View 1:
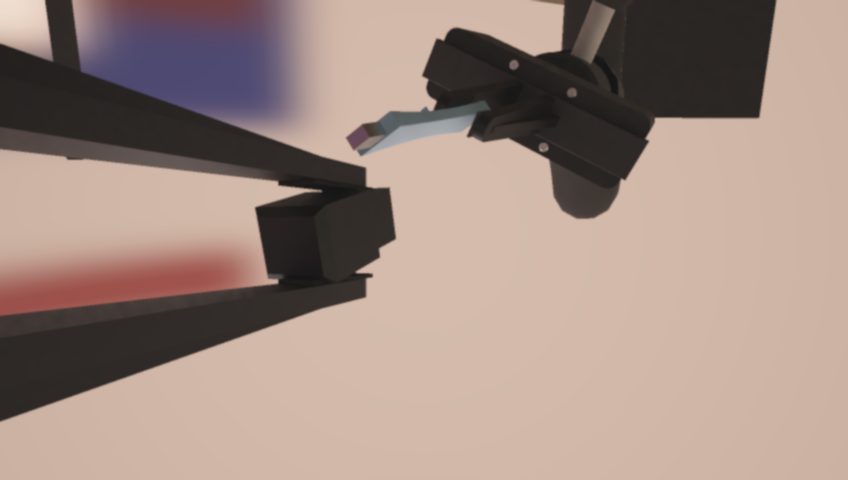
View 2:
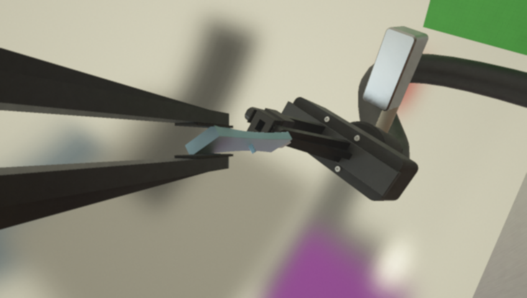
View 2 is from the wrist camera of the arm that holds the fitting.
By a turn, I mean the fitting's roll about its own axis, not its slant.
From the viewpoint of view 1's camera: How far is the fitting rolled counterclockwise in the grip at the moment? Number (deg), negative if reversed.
-31

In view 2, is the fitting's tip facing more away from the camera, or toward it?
Away
